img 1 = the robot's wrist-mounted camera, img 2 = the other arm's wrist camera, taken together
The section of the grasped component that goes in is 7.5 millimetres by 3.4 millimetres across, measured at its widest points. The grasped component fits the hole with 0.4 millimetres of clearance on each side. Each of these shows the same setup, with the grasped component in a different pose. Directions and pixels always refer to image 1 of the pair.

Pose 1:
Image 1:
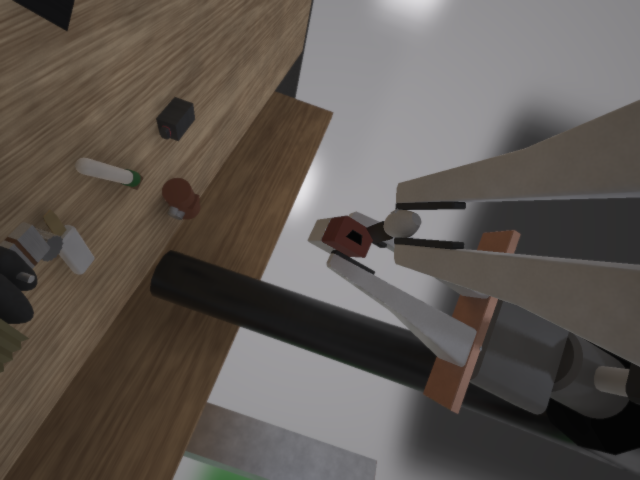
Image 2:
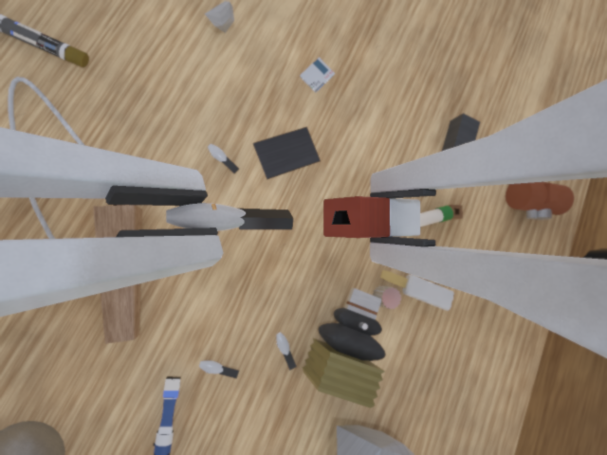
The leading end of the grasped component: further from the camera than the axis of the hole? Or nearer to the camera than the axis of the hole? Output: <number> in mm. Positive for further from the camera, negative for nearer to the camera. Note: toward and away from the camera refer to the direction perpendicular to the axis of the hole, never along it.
-2.4
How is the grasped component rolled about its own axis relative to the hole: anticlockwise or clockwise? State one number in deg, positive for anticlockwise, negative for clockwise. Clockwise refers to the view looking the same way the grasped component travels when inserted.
-34.5
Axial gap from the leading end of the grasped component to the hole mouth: 18.8 mm

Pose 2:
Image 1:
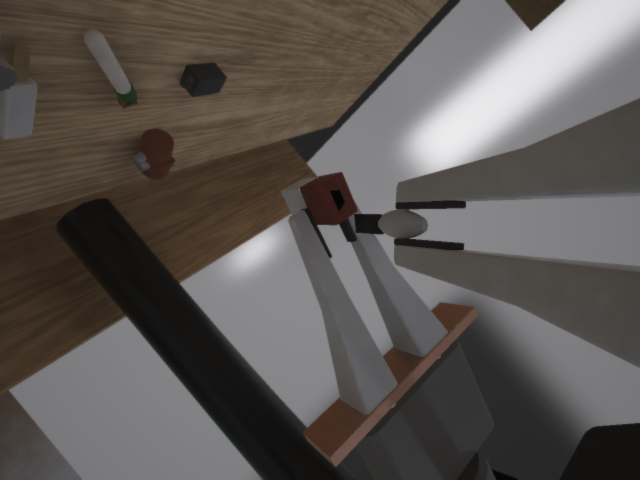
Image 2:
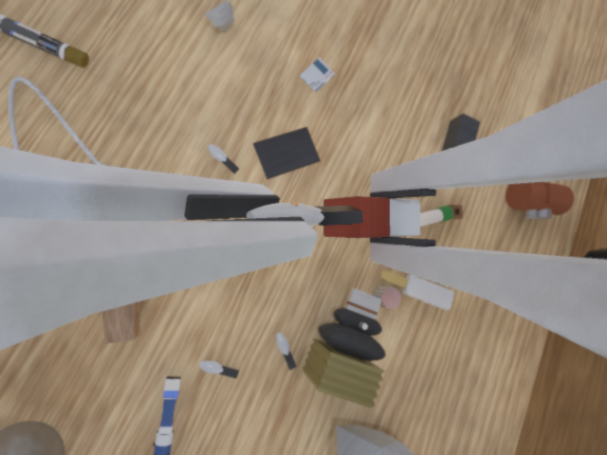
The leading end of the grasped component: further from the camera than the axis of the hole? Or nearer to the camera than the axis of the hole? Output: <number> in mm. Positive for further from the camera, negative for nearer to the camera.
5.9
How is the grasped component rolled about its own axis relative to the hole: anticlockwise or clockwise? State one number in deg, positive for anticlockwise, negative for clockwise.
-20.4
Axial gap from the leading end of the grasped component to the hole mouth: 4.6 mm

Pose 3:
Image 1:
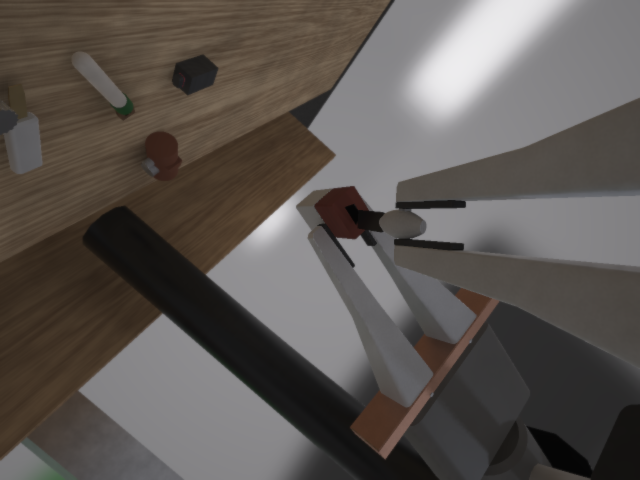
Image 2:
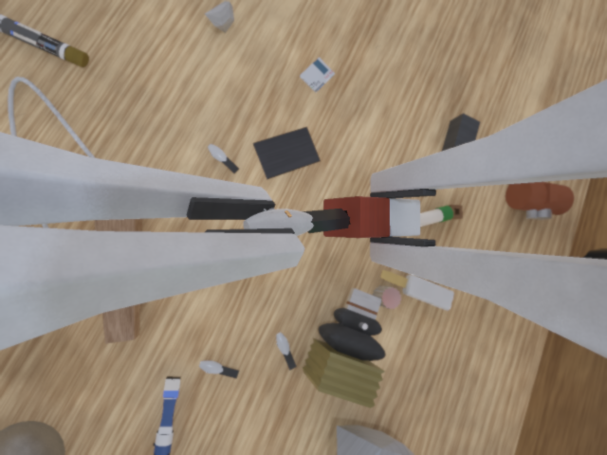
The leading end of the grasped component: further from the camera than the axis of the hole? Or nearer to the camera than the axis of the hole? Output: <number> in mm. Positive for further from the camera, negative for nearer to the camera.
2.2
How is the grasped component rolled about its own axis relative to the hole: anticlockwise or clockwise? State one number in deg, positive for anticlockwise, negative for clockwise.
-39.8
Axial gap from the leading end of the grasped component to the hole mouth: 1.8 mm

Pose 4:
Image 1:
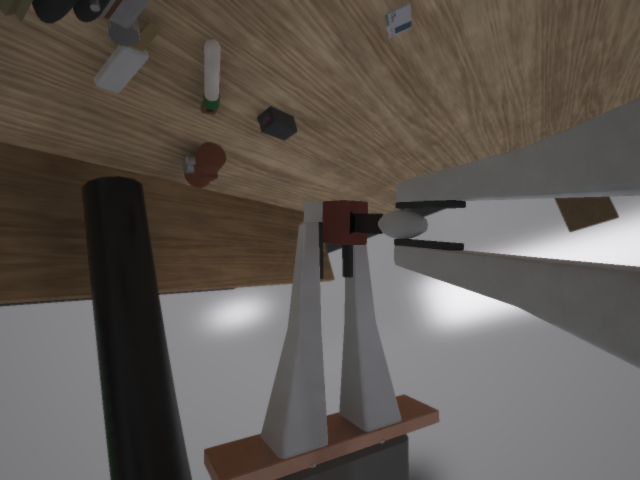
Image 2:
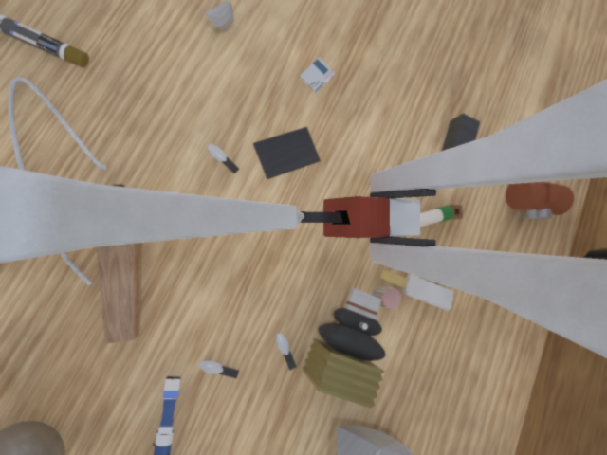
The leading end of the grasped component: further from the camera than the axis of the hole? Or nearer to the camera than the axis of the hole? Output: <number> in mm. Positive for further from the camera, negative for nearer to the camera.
0.0
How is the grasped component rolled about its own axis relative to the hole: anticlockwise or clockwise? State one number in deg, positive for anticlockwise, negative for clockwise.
0.0
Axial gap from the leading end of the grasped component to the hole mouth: 2.4 mm

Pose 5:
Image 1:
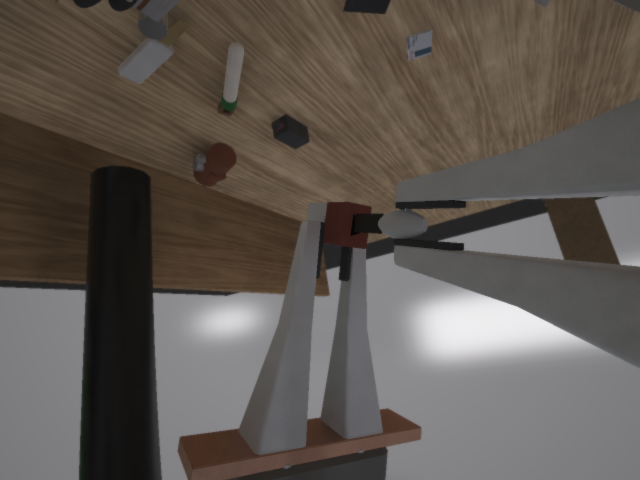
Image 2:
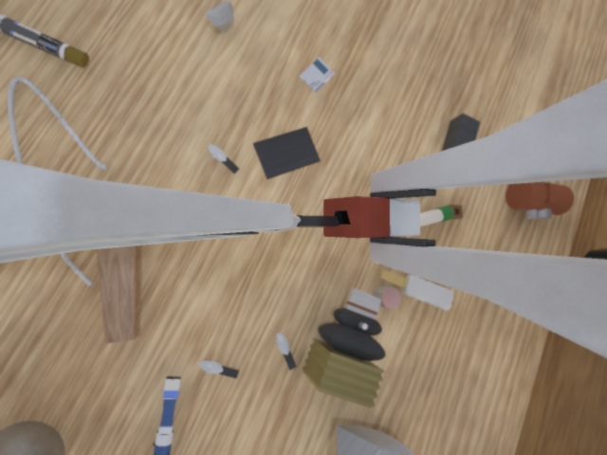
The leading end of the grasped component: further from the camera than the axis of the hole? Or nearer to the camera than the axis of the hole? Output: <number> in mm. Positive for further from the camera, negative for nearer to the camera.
-1.3
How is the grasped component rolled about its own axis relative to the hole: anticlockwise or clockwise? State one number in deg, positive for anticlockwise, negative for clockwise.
3.4
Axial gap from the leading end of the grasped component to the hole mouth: 2.8 mm
